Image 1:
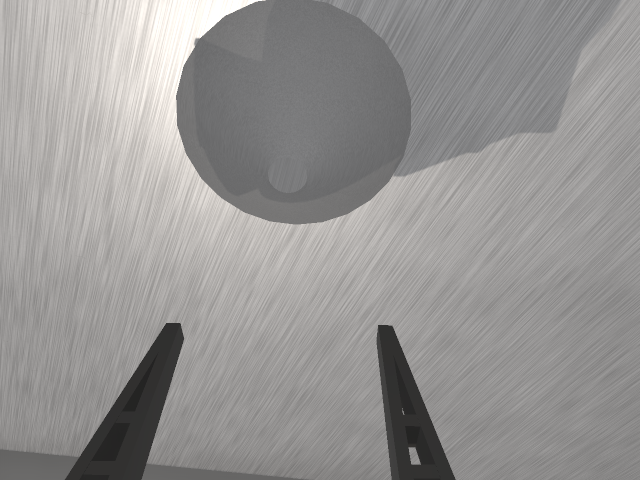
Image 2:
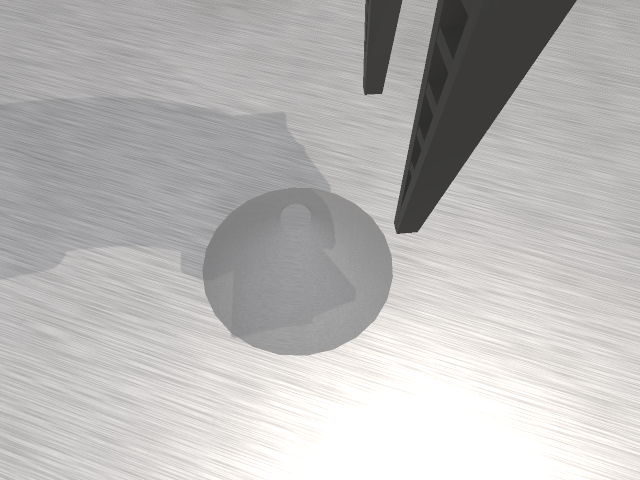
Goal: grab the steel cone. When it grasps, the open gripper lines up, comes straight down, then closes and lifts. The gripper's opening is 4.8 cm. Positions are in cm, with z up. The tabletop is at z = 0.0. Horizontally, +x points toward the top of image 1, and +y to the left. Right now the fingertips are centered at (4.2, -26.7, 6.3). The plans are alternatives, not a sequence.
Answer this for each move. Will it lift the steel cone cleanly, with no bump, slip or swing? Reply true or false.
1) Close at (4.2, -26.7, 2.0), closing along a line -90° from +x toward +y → false
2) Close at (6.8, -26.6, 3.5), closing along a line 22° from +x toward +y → false
